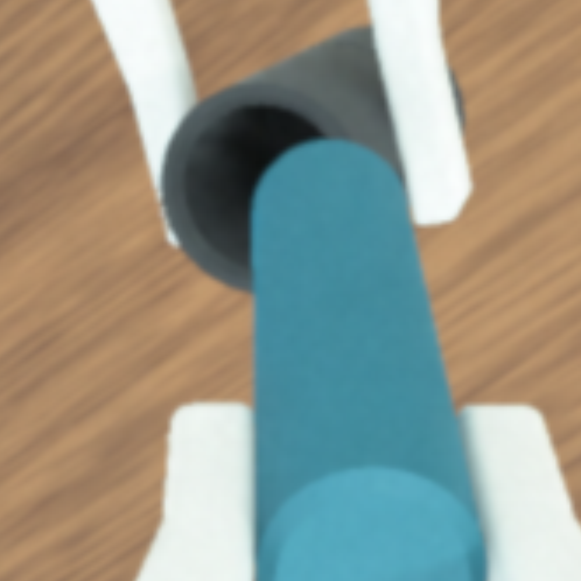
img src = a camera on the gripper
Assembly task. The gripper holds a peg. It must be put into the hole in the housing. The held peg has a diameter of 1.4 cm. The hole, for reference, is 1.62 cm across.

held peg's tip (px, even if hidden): (329, 210)
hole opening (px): (261, 190)
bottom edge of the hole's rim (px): (260, 273)
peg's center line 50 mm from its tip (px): (354, 423)
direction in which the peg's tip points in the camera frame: [0.02, -0.34, 0.94]
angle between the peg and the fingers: 0 deg
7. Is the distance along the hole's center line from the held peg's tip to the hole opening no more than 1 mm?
no
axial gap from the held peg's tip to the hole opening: 6.4 mm
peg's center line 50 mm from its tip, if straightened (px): (143, 351)
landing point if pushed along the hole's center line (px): (347, 197)
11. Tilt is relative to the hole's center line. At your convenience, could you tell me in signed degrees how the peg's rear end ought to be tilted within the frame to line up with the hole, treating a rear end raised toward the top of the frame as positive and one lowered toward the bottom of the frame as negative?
+5°
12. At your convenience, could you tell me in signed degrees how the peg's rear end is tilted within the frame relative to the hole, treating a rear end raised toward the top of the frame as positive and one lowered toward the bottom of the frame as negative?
-5°
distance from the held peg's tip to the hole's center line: 8.4 mm
